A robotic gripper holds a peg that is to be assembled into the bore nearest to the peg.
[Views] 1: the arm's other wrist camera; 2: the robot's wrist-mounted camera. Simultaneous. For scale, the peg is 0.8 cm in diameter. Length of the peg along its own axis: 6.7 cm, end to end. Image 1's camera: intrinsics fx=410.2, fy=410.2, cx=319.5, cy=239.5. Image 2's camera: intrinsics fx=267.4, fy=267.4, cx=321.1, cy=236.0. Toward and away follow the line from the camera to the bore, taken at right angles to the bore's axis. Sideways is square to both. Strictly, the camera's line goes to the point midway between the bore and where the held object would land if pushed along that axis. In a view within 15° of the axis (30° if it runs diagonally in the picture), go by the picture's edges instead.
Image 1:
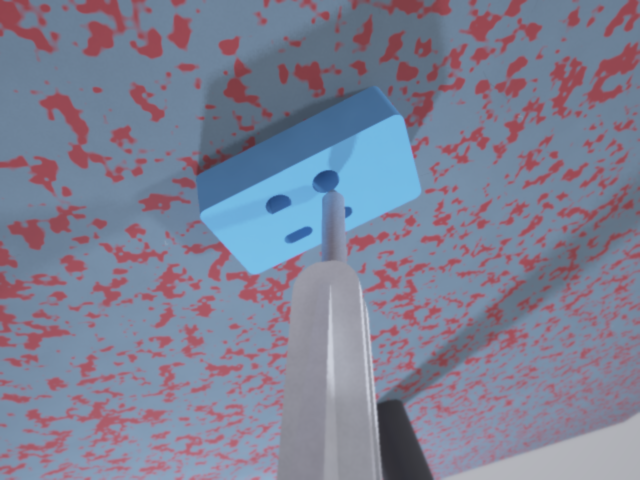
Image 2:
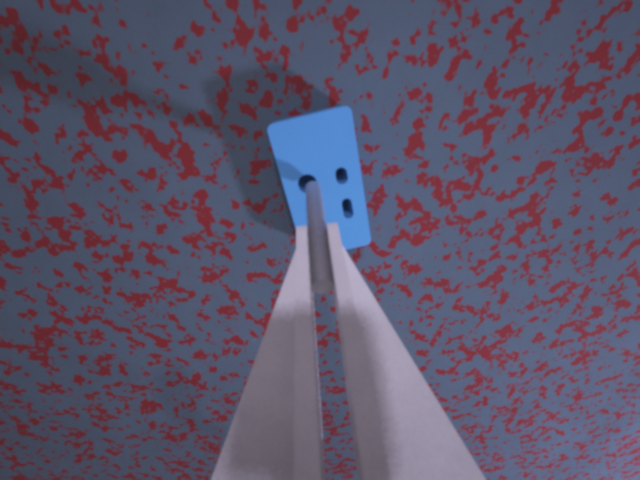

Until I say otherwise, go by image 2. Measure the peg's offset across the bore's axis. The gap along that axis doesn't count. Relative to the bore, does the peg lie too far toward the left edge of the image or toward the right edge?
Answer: It lies too far toward the right edge.
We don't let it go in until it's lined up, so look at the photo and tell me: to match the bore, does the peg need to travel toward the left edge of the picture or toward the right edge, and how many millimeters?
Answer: Toward the left edge, 2.7 mm
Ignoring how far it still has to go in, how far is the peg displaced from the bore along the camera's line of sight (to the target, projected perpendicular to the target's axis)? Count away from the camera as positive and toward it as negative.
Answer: -1.3 mm
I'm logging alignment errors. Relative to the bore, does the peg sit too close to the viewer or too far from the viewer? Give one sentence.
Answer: It sits too close to the viewer.
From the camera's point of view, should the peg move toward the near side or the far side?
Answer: Toward the far side.
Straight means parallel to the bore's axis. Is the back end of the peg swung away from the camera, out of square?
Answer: Yes
